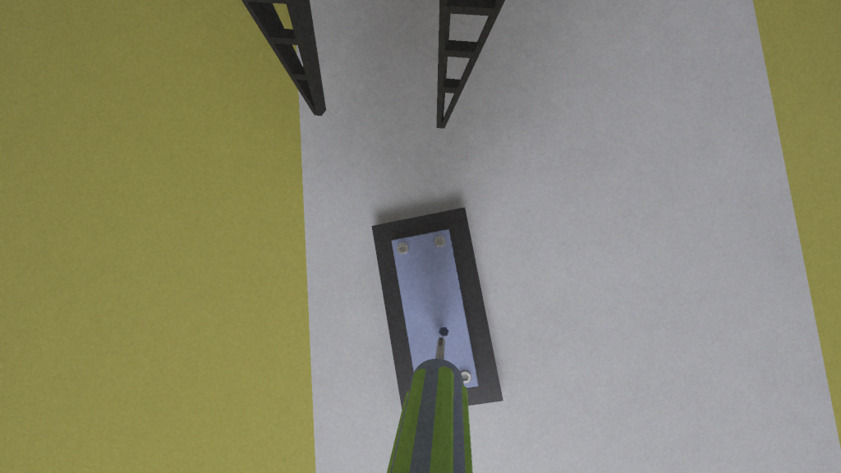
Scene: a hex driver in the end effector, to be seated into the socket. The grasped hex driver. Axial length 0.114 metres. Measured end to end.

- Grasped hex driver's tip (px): [441, 340]
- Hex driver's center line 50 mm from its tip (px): [436, 400]
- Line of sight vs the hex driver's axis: 23°
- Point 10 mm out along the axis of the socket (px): [442, 335]
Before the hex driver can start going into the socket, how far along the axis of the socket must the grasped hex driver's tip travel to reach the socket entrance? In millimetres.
Unclear from nearly end-on: about 0 to 14 mm. A look from the side would settle it.
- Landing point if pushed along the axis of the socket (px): [441, 339]
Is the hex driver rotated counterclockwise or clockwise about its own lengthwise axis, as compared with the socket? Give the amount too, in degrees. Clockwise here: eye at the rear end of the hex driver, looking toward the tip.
Can't tell exactly from this view: probably between 31° clockwise and 0°. I'd look again from closer, or from another side.
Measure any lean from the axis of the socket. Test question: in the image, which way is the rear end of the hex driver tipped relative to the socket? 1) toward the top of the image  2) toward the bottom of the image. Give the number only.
2
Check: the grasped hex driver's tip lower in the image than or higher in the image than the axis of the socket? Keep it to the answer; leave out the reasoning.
Lower
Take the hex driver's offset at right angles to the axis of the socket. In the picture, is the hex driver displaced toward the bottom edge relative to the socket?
Yes
